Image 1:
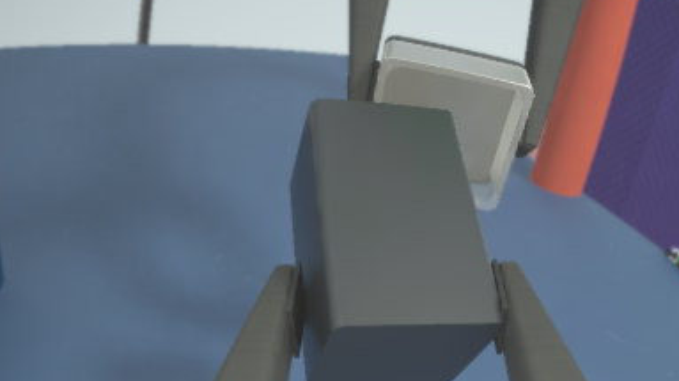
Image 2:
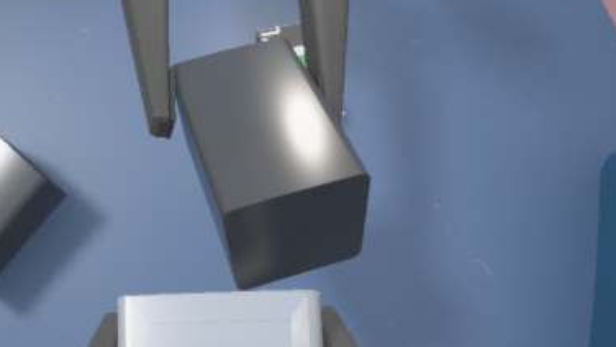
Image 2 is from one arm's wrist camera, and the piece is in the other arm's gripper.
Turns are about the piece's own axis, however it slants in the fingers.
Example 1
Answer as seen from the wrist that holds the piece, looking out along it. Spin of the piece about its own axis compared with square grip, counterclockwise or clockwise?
clockwise
